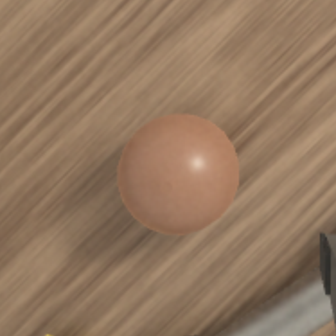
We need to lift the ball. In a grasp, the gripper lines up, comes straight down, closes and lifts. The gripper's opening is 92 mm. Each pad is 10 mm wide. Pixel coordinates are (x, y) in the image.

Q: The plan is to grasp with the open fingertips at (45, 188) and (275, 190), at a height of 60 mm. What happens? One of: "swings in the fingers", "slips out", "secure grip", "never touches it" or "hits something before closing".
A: never touches it
